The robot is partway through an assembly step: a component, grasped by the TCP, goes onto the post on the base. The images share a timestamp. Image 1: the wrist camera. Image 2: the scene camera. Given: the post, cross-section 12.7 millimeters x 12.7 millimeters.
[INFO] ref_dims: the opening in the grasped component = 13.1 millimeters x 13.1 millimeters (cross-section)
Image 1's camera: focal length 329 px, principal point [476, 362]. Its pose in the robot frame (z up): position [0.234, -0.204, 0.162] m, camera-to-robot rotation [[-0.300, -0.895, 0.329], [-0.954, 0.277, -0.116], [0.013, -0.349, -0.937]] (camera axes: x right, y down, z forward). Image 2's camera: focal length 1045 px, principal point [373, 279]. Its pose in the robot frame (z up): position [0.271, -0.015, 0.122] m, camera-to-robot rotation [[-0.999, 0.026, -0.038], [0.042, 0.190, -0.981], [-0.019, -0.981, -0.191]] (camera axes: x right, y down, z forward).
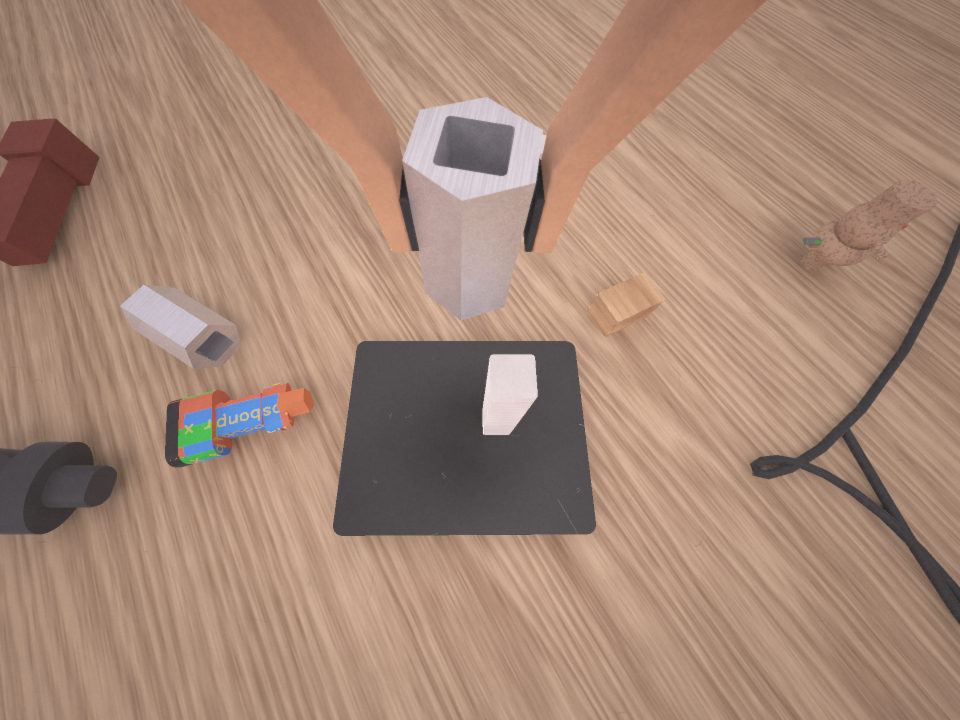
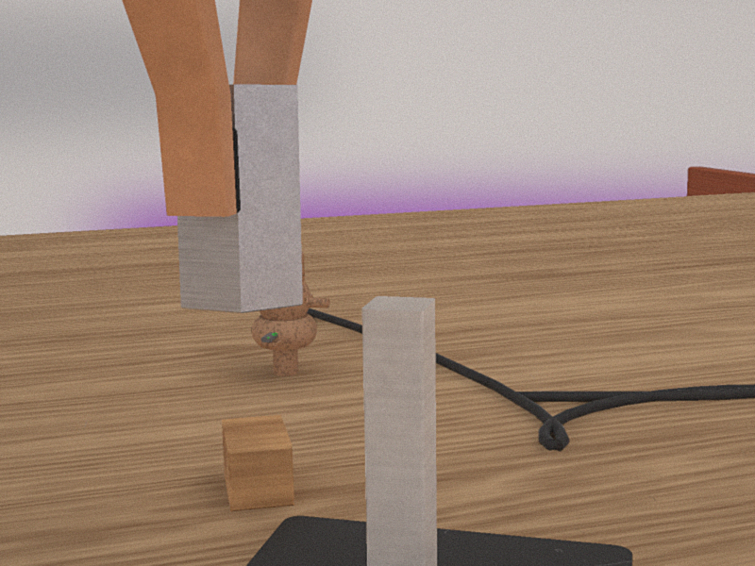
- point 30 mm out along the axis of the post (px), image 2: [397, 155]
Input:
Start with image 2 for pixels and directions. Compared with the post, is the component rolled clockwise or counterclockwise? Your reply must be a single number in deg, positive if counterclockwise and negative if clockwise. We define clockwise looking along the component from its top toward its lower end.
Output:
-9.7
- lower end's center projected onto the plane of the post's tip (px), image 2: [243, 311]
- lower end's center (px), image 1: [468, 281]
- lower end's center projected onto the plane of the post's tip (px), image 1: [468, 285]
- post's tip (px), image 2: [399, 303]
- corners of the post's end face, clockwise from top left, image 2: [360, 309], [376, 296], [435, 298], [423, 311]
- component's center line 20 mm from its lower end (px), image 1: [471, 233]
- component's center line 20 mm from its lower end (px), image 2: [239, 200]
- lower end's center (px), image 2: [243, 301]
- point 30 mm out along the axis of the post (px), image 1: [531, 326]
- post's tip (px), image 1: [513, 376]
